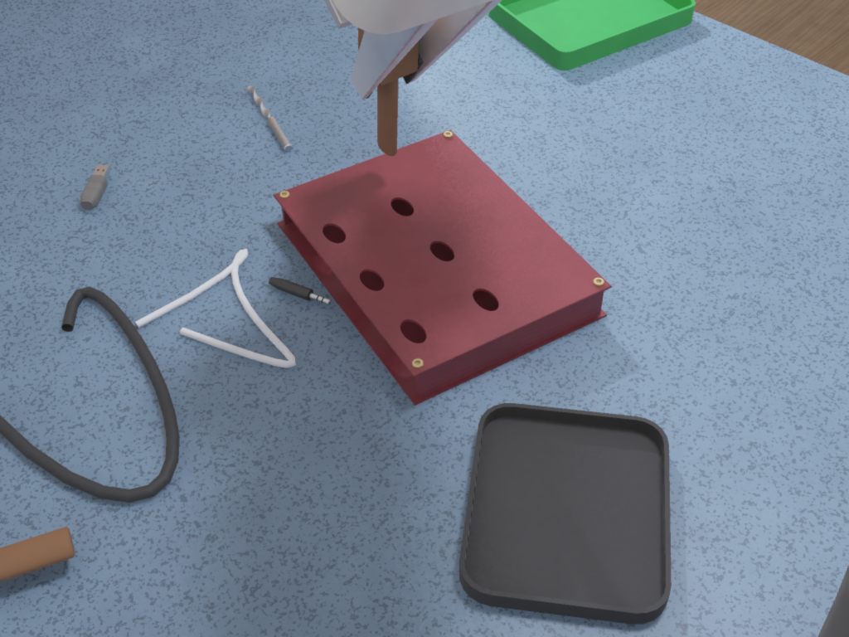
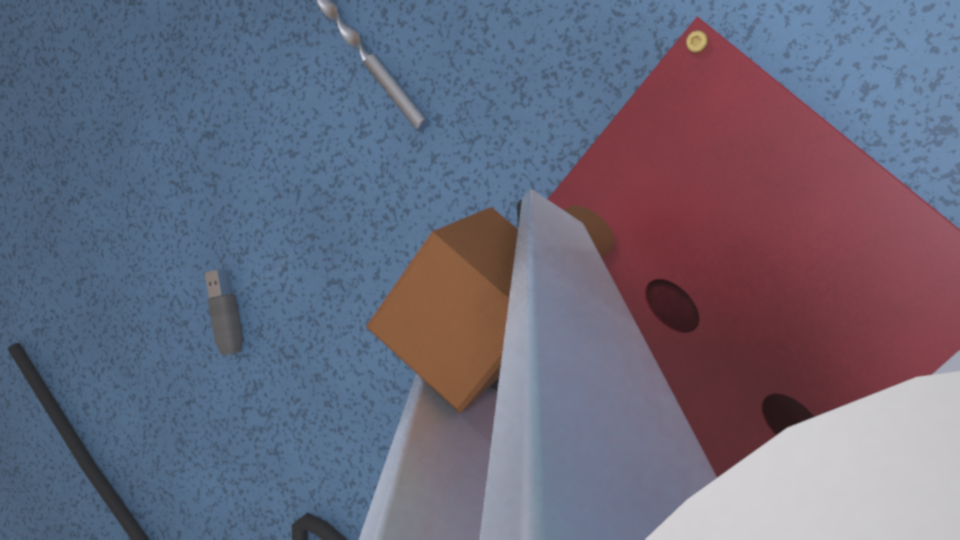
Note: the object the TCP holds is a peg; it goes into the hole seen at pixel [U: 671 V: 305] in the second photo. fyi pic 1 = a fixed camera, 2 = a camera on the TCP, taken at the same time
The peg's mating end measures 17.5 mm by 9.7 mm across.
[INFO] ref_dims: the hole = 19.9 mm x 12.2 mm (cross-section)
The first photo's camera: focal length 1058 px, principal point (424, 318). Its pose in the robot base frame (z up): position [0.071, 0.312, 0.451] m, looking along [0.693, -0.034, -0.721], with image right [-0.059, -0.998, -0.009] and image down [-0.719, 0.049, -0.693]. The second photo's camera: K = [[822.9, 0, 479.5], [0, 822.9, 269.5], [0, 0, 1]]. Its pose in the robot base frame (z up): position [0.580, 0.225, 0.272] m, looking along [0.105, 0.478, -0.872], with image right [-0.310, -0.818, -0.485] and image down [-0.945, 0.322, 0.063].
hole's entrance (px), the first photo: (402, 206)
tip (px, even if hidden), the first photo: (387, 147)
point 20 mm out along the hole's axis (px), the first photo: (401, 181)
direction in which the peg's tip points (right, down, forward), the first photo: [-0.04, 0.55, 0.84]
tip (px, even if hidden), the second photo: (590, 228)
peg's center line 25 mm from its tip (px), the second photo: (564, 245)
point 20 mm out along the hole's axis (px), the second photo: (651, 312)
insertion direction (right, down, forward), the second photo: [0.49, -0.06, 0.87]
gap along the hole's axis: 24.5 mm
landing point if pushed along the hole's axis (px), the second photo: (619, 226)
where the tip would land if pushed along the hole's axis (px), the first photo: (388, 178)
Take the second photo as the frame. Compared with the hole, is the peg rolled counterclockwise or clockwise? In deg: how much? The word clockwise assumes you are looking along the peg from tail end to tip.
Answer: 1° counterclockwise
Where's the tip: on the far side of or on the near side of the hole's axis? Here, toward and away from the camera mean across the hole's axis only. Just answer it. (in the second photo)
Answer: far side
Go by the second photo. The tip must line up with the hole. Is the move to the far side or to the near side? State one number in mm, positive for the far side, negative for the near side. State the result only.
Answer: -11.7
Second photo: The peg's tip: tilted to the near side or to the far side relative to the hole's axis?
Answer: far side
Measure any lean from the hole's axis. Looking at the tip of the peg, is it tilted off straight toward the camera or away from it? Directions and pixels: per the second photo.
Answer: Away
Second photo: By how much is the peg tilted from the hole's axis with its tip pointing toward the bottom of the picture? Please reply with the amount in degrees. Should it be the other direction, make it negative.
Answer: -10
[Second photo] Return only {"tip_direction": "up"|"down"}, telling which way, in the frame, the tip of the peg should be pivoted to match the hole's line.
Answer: {"tip_direction": "down"}
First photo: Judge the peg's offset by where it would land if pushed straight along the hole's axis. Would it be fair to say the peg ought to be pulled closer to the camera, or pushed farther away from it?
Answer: pulled
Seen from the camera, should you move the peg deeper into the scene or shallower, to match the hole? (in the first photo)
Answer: Shallower
